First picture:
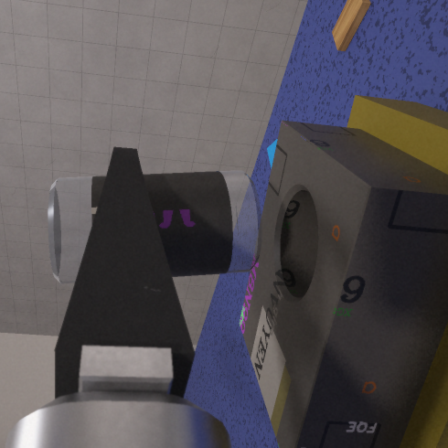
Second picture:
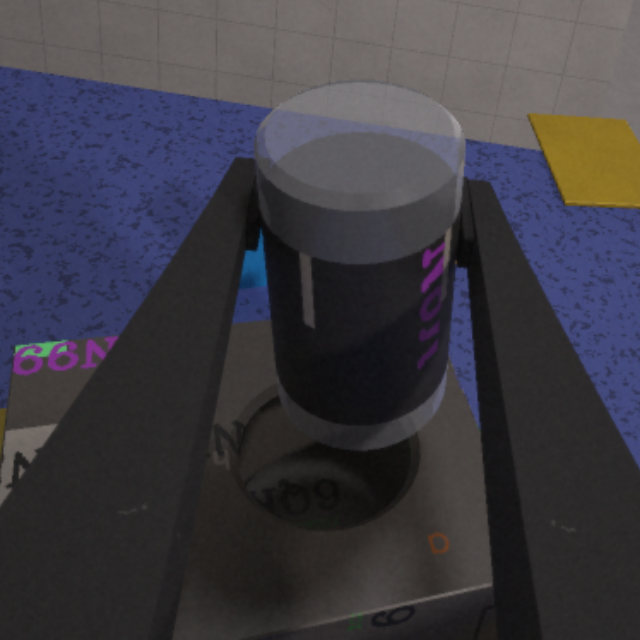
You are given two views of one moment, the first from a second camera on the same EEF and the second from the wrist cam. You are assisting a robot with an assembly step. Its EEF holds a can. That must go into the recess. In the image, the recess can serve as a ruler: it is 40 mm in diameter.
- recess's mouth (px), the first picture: (293, 242)
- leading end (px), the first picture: (248, 220)
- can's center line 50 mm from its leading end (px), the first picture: (111, 227)
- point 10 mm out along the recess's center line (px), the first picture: (267, 240)
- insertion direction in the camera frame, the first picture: [0.99, 0.09, 0.09]
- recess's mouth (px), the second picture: (326, 444)
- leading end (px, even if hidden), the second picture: (362, 382)
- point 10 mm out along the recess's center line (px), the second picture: (330, 415)
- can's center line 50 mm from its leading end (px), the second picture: (361, 215)
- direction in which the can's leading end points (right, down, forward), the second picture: [-0.06, 0.79, 0.61]
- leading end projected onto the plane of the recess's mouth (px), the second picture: (354, 436)
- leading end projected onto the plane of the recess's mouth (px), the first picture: (296, 224)
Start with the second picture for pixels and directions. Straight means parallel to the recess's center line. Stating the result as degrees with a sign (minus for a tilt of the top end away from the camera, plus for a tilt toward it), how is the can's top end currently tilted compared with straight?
+6°
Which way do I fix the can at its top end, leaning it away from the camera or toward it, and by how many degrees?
Away from the camera, 6°
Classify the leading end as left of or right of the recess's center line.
right
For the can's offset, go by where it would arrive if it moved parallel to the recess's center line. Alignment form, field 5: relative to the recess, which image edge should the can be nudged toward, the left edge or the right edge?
Left edge
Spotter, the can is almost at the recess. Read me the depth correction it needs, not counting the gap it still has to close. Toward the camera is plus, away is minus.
+3 mm
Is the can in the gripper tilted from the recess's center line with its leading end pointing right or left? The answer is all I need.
right
